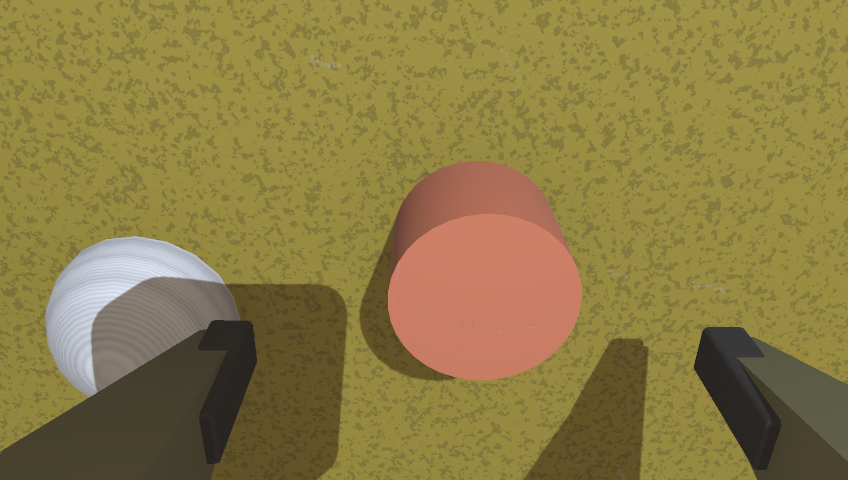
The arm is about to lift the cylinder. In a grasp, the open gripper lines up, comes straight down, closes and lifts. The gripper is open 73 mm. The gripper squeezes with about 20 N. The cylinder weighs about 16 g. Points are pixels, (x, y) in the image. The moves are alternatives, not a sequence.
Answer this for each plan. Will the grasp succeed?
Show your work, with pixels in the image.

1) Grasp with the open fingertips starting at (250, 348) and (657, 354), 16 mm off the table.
Way in: clear.
The fingers overlap it by 7 mm from their tips.
They only catch its edge, so the first finger pushes it aside.
Answer: No

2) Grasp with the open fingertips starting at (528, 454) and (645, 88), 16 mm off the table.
Way in: clear.
The fingers overlap it by 7 mm from their tips.
They meet a corner or a slope.
That's too steep for friction to hold.
Answer: No
